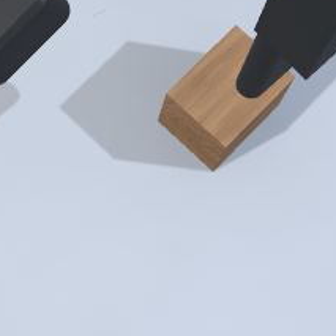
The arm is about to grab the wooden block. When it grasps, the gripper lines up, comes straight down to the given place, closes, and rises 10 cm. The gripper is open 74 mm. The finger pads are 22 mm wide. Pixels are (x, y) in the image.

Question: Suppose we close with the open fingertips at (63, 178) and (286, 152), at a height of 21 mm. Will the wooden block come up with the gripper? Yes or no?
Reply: No
